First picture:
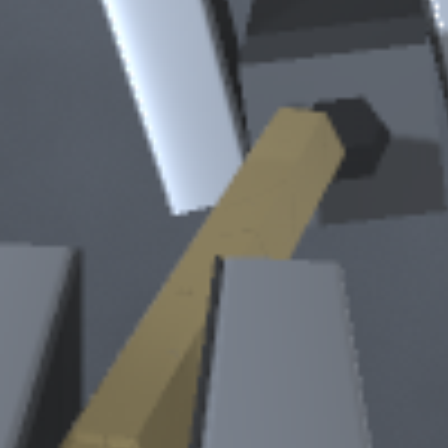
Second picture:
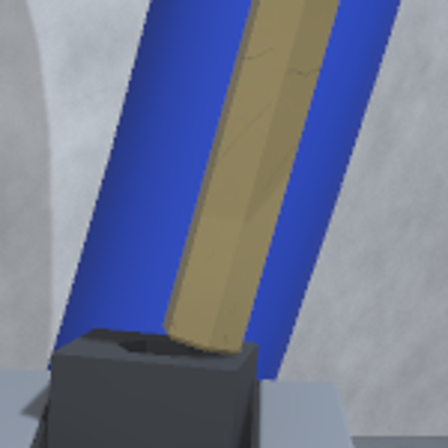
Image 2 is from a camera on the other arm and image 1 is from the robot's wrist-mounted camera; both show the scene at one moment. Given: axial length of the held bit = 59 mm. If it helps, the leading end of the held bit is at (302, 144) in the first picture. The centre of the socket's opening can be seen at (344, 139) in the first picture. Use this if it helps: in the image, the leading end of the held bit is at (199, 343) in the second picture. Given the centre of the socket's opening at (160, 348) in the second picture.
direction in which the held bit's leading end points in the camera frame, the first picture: [0.21, -0.41, 0.89]
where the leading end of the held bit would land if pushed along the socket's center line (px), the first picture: (302, 141)
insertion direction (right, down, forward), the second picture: [-0.07, 0.98, 0.18]
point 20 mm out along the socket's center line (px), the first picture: (343, 213)
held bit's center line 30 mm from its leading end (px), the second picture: (285, 34)
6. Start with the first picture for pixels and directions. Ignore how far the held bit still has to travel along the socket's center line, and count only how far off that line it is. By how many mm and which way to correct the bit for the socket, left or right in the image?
4 mm right
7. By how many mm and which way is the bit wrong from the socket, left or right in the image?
4 mm left
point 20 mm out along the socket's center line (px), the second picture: (173, 138)
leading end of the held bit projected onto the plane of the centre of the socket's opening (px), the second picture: (198, 352)
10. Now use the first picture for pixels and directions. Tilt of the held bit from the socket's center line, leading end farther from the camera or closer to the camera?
closer
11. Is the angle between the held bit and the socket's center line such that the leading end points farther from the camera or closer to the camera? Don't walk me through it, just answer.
closer
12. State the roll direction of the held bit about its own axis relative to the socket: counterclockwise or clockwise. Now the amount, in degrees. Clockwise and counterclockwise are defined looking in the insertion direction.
clockwise, 11 deg
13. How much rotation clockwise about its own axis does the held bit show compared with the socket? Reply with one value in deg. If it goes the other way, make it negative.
11
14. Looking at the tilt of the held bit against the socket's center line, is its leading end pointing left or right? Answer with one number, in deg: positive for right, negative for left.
11
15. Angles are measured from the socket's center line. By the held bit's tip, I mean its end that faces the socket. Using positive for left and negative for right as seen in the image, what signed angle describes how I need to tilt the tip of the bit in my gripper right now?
11°
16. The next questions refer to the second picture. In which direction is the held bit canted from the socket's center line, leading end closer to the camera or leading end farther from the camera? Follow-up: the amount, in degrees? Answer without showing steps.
closer, 1 deg
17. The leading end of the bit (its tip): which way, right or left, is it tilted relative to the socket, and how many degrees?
Left, 12°
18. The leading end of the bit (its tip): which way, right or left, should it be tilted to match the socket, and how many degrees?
Right, 12°
